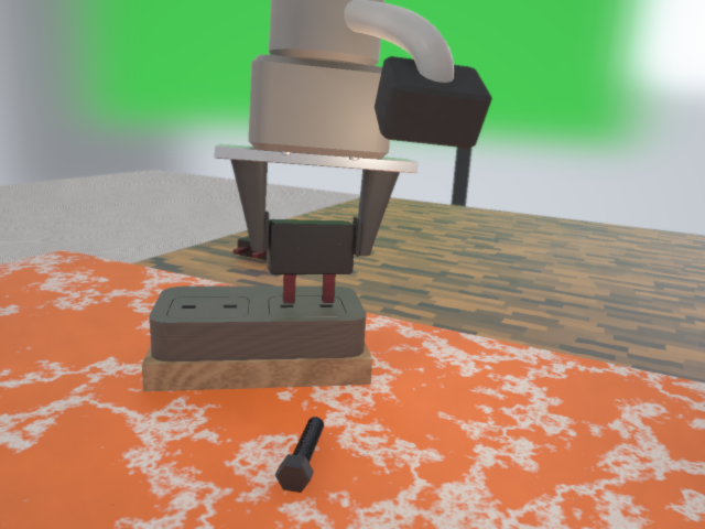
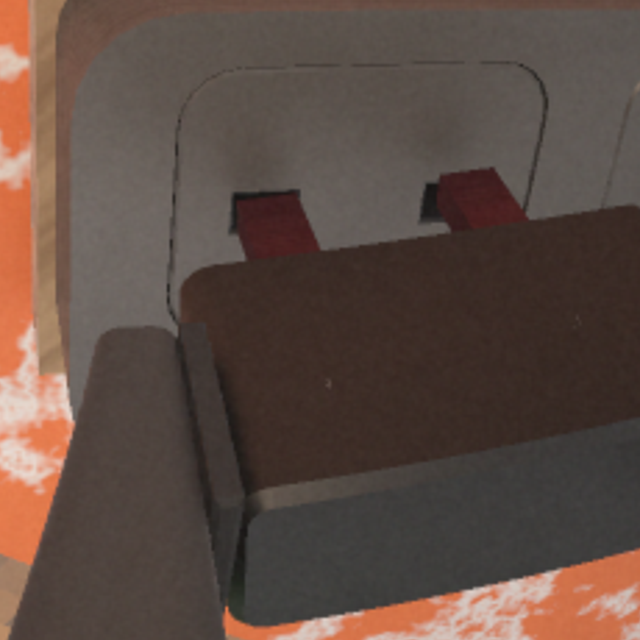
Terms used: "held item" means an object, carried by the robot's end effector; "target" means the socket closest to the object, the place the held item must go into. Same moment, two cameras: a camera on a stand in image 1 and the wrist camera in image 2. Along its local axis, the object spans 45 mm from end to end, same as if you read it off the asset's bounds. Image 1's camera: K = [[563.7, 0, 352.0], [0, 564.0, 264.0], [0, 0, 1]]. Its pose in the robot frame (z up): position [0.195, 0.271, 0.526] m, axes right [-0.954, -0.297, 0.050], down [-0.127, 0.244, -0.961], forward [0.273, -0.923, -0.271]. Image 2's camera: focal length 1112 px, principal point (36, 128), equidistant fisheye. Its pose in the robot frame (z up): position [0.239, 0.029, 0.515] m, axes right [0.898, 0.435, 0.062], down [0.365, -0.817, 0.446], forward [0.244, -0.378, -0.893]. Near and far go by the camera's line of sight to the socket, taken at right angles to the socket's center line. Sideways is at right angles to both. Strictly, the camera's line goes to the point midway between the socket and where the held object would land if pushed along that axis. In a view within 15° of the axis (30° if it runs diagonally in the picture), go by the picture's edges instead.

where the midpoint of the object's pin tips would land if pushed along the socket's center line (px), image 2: (358, 182)
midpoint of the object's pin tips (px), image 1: (308, 302)
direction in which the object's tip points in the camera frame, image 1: [-0.06, 0.98, 0.21]

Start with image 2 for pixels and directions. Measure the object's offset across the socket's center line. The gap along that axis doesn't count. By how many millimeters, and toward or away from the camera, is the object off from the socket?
3.0 mm toward the camera.

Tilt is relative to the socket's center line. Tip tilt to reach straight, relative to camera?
2.2° away from the camera.

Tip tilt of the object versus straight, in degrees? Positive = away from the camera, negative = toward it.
-2.2°
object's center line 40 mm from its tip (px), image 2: (503, 477)
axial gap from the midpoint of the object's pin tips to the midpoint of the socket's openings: 3.1 mm

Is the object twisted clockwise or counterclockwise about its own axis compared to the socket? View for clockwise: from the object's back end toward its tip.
counterclockwise

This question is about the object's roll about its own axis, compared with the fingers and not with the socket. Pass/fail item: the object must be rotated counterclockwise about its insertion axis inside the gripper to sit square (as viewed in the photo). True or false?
False

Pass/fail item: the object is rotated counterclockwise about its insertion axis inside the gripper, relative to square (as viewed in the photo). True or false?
True
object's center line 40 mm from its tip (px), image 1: (311, 231)

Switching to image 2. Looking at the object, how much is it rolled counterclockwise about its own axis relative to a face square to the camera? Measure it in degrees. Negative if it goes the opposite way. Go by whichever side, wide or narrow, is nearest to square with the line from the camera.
-25.4
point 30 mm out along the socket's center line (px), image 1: (308, 254)
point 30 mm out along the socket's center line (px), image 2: (462, 380)
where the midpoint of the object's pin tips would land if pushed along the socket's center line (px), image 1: (308, 307)
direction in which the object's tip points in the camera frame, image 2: [-0.04, -0.50, 0.87]
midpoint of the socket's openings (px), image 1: (306, 305)
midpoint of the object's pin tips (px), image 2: (367, 197)

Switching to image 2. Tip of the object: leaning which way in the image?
Right
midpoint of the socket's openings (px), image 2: (360, 207)
